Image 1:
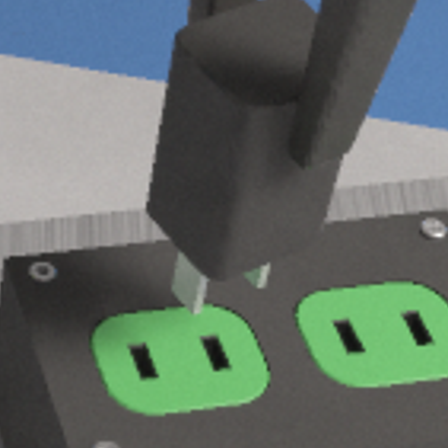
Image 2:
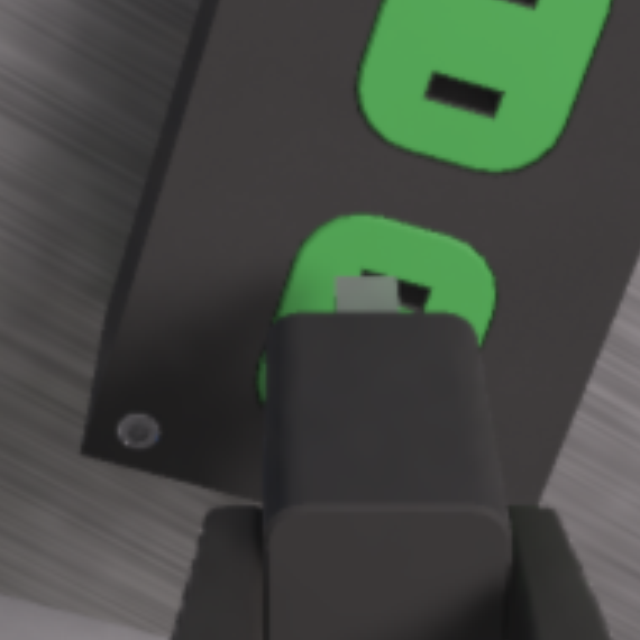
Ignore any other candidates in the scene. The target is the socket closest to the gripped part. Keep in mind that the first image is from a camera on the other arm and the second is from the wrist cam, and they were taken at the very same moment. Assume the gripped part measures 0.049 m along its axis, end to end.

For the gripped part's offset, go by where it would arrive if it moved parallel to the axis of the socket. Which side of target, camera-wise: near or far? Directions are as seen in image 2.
Near.
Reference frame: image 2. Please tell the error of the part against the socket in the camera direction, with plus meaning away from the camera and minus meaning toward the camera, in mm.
-7 mm
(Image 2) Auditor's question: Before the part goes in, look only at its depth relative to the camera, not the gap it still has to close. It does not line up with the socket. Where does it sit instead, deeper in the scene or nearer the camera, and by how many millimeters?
Nearer the camera, 7 mm
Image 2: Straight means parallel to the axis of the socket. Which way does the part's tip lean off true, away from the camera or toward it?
Toward
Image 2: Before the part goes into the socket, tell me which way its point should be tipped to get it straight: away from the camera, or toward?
Away
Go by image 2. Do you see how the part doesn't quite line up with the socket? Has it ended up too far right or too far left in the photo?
It's ended up too far left.
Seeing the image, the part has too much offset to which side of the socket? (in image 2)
The left
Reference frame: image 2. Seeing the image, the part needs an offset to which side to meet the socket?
The right
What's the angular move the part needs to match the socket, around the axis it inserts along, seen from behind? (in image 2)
17 degrees clockwise
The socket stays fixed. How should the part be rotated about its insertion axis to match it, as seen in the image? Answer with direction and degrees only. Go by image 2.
clockwise 17 degrees
